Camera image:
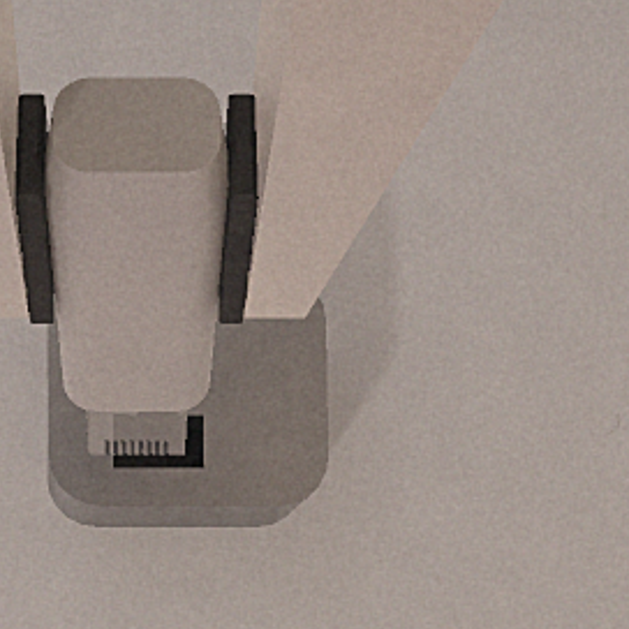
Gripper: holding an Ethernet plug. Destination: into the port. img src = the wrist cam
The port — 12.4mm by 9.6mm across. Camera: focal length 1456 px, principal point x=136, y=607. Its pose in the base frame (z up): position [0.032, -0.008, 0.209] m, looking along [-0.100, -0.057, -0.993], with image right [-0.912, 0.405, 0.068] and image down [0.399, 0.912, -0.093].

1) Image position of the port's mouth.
x=158, y=441

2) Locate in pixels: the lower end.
x=136, y=431

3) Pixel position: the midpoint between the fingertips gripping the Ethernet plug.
x=136, y=276

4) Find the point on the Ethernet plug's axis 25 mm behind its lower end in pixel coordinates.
x=136, y=321

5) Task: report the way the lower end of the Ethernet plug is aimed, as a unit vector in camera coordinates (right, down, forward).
[0.00, 0.35, 0.94]

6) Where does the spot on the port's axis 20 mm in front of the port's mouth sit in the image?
x=172, y=407

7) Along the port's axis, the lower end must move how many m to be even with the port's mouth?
Can't tell exactly from nearly end-on: roughly 0.0170 to 0.0380 m. A look from the side would settle it.

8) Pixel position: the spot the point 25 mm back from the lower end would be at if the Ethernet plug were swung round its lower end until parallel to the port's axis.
x=152, y=380

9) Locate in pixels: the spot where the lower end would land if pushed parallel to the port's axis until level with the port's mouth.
x=126, y=463

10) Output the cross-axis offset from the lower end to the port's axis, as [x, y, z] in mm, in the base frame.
[-5.4, -1.1, 0.0]

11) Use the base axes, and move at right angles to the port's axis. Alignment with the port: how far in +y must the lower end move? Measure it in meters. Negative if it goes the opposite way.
-0.0011

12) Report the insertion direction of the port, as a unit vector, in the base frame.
[0.00, 0.00, -1.00]

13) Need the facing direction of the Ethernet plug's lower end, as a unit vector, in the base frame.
[0.05, 0.27, -0.96]

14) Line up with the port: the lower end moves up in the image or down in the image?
up

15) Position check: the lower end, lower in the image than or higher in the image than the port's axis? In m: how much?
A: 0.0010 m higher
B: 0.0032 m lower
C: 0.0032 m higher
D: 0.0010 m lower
B

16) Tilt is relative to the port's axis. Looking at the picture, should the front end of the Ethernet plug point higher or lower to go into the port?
higher

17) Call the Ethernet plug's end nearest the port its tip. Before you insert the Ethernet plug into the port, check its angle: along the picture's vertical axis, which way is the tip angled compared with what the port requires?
Down

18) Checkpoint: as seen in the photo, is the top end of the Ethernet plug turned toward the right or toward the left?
left

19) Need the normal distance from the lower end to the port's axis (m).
0.0055 m
